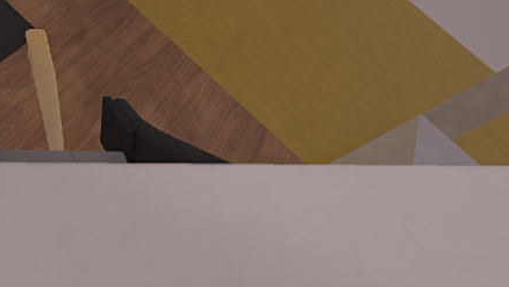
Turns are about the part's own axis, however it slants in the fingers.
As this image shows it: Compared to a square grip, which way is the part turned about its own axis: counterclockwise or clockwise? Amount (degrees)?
0°
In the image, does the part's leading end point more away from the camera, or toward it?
away
